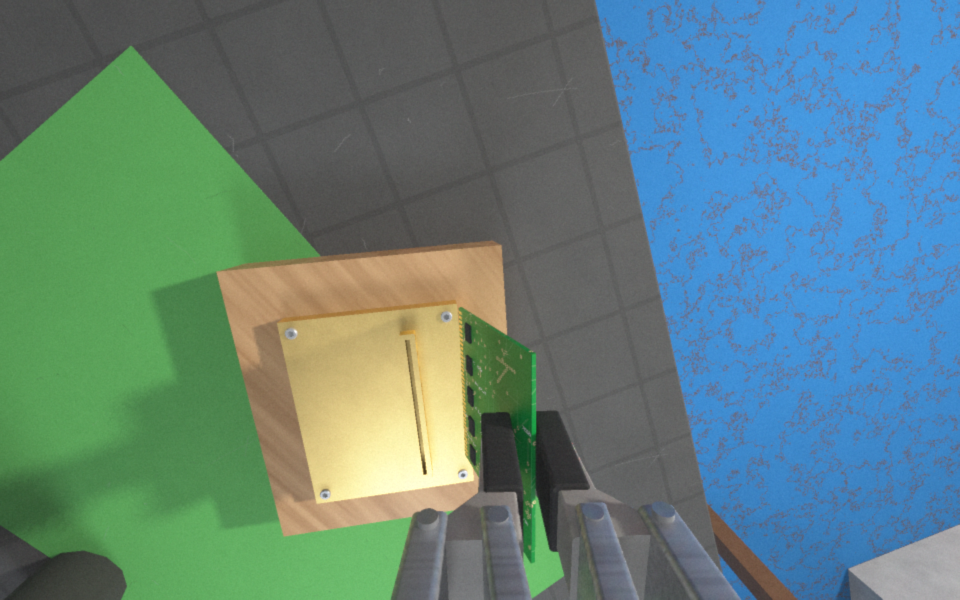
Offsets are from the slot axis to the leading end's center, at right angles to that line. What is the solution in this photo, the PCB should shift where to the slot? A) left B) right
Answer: A
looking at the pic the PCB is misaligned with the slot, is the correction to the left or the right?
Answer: to the left
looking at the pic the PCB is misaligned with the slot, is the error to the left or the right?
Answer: to the right
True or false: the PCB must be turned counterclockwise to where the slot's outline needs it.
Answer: True
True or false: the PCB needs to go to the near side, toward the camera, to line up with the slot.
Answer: False
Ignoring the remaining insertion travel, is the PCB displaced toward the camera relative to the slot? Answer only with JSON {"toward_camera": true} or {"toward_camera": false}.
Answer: {"toward_camera": true}
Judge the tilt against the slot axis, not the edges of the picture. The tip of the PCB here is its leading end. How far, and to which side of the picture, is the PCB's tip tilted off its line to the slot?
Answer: 15° to the left
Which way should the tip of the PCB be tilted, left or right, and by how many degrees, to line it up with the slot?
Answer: Right, 15 degrees
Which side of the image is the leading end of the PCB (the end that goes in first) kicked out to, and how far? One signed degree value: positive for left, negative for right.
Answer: 15°
